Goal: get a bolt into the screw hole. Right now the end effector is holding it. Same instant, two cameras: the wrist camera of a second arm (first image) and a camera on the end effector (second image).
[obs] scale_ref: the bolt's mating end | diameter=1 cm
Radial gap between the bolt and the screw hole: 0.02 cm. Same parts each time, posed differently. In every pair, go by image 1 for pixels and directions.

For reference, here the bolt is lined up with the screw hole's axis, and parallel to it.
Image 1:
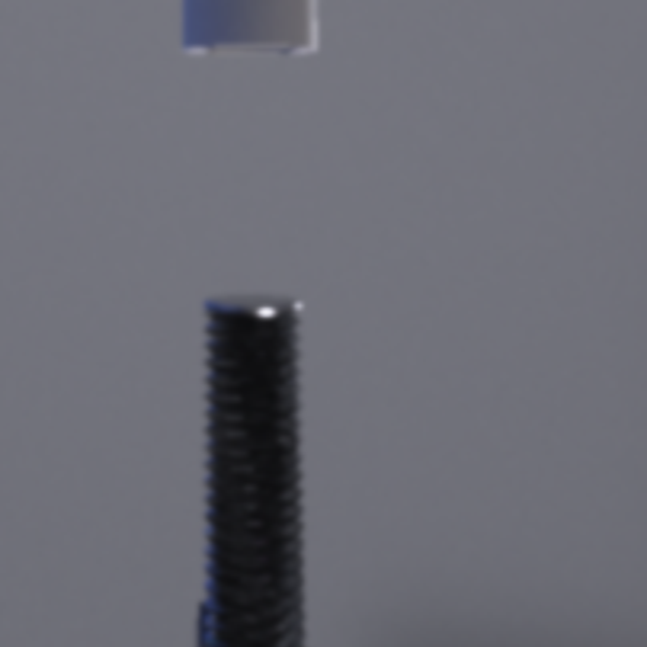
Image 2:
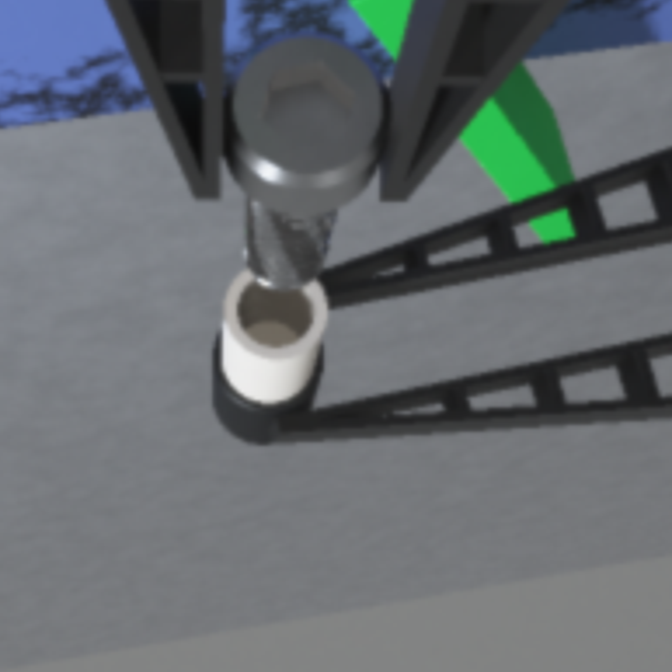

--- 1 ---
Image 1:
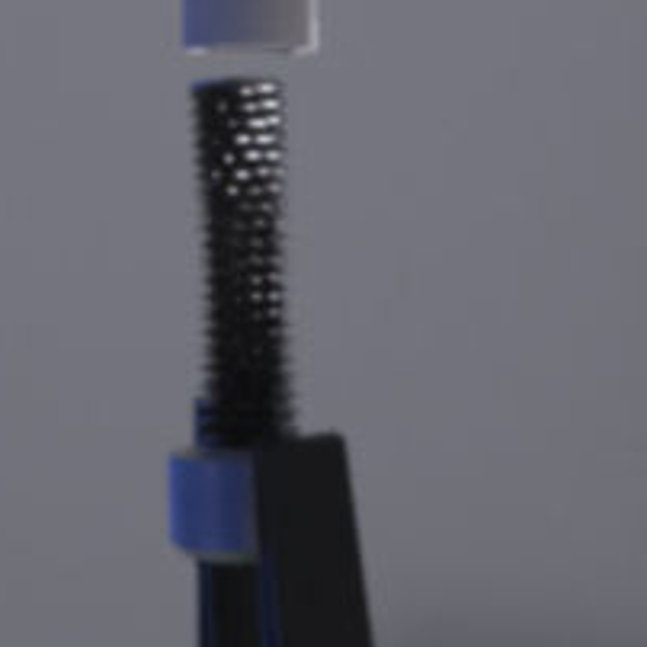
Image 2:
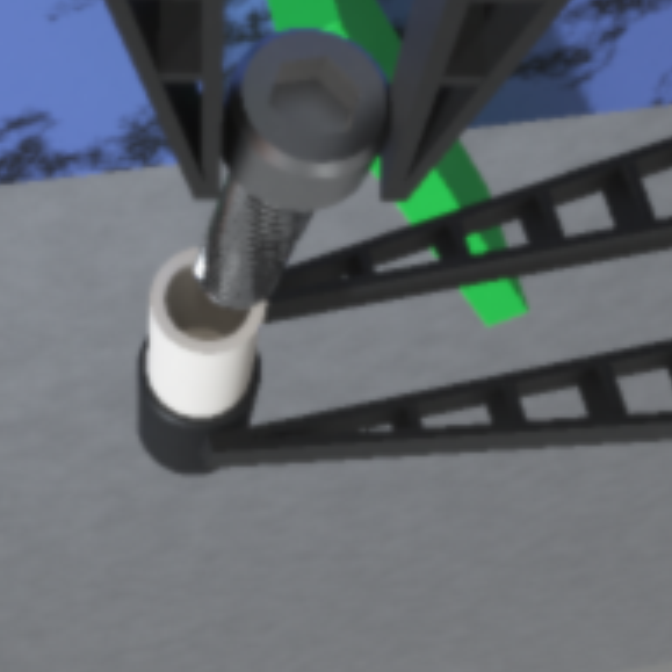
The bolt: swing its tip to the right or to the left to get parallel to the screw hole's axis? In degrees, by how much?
2° right
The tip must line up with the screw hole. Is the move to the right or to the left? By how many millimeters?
1 mm right
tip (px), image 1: (236, 83)
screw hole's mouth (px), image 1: (249, 50)
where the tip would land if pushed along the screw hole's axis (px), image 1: (236, 48)

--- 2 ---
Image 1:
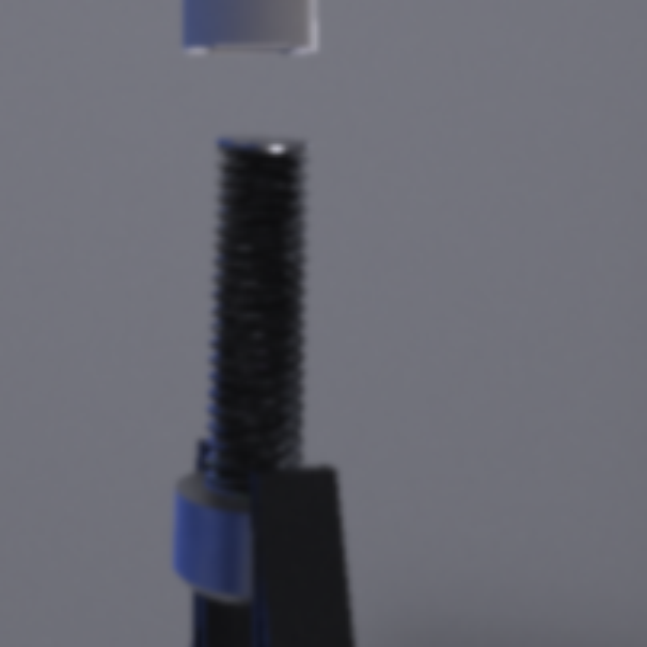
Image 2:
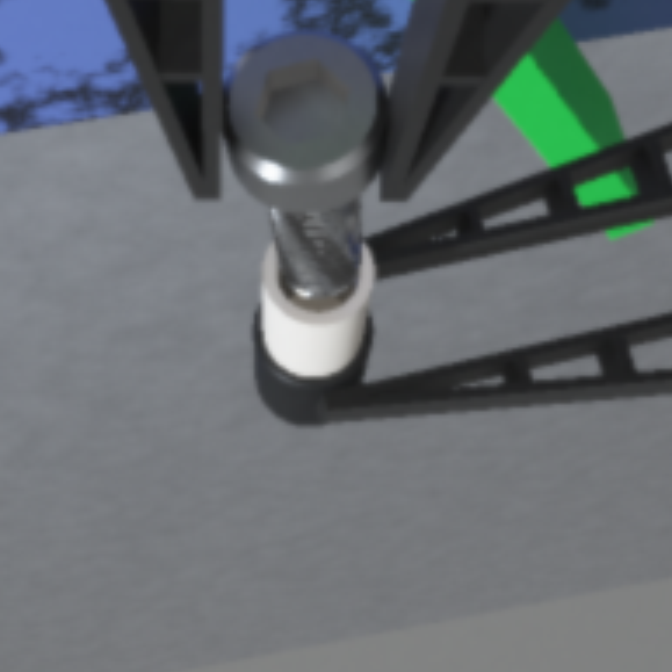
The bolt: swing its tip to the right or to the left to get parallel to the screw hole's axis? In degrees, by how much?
2° left
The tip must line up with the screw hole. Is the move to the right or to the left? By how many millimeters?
1 mm left
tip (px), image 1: (263, 139)
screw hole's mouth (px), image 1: (249, 50)
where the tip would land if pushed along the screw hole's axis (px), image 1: (262, 50)

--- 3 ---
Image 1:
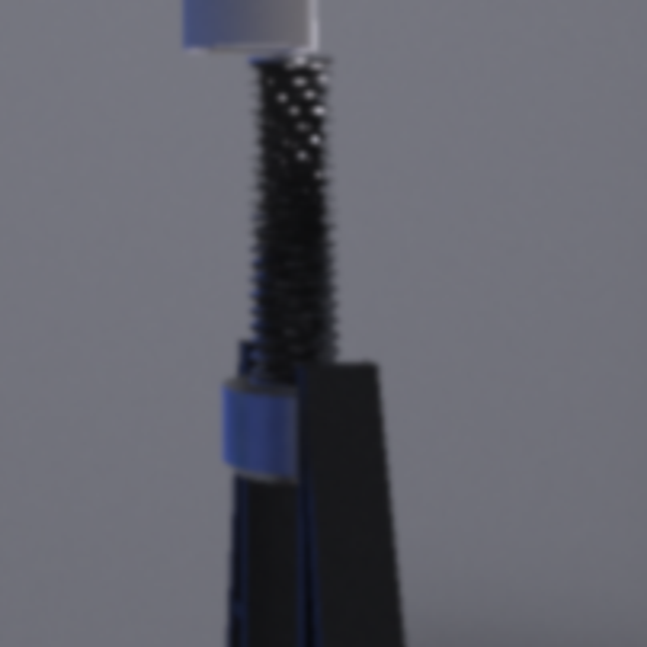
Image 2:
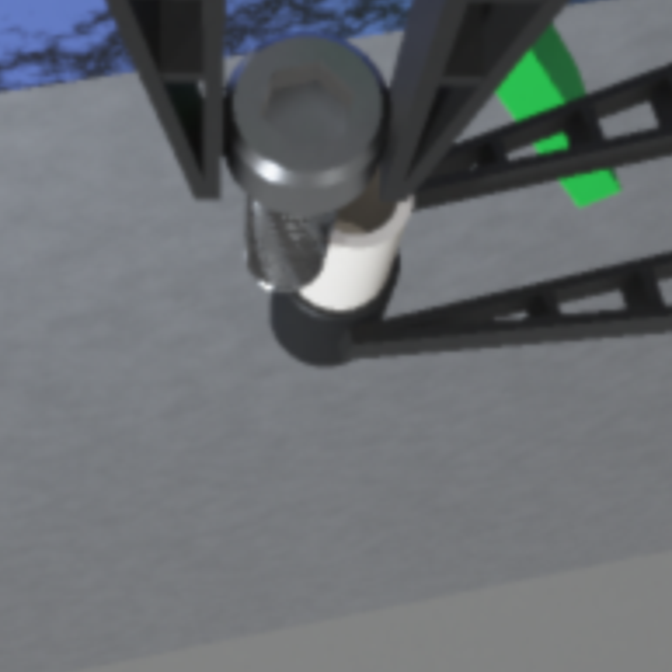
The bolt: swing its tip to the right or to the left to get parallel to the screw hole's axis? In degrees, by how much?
0°
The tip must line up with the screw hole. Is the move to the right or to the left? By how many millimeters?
4 mm left
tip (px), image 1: (290, 57)
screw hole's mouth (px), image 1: (249, 50)
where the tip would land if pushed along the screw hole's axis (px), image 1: (290, 55)
